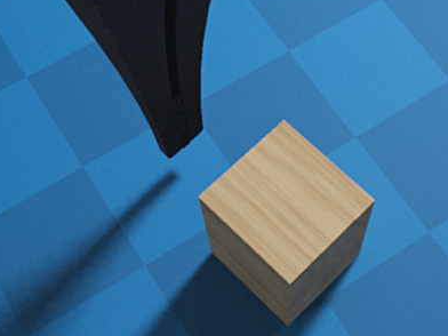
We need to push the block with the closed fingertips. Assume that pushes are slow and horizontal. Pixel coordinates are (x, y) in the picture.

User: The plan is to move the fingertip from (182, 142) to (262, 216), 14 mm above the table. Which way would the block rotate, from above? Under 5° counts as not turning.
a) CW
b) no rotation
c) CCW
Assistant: b
